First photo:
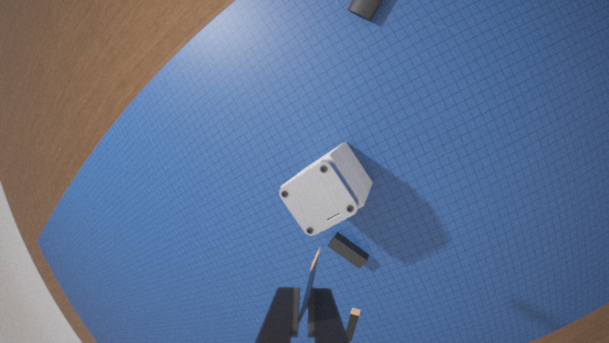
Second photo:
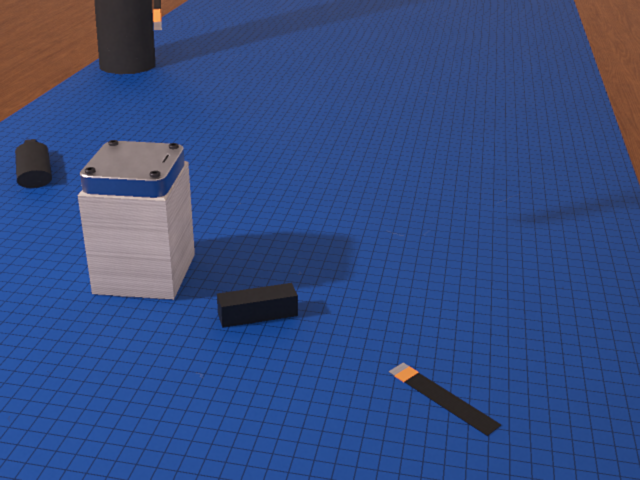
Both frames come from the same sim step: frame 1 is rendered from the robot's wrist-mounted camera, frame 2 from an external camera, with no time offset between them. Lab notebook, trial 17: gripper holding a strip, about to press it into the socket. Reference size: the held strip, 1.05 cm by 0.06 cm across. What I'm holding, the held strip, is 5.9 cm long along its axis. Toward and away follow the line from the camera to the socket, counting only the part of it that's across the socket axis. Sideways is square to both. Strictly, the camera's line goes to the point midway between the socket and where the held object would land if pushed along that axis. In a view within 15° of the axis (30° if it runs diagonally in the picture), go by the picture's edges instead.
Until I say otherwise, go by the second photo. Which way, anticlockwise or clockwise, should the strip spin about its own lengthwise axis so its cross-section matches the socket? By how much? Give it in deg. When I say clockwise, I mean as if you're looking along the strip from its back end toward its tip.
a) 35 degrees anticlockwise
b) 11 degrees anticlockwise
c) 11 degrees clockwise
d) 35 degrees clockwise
d

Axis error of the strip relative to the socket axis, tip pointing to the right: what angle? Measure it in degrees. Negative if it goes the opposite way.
-3

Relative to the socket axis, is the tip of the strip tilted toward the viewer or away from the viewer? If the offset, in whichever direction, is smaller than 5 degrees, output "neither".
Toward

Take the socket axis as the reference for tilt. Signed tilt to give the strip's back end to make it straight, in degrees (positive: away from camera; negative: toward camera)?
-15°

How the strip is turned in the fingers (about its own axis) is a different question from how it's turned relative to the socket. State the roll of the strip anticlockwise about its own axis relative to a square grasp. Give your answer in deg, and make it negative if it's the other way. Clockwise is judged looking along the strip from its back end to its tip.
-20

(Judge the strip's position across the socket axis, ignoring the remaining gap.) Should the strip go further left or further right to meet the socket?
left

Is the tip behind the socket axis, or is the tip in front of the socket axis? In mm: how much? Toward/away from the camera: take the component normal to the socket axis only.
Behind, 10 mm
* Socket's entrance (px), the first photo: (333, 216)
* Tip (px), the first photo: (316, 255)
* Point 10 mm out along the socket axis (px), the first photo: (329, 222)
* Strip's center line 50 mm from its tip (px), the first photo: (305, 303)
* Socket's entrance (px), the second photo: (165, 158)
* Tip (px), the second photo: (157, 29)
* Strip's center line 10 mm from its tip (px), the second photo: (157, 9)
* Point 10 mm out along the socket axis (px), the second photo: (164, 140)
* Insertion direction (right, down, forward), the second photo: [-0.02, 0.87, 0.49]
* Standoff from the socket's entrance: 66 mm
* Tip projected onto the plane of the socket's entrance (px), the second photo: (167, 150)
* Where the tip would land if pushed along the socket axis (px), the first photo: (342, 209)

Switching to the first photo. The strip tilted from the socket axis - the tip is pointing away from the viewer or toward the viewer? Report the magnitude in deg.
Away, 14 degrees

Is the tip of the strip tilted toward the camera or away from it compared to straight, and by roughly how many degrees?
Away from the camera, 14°
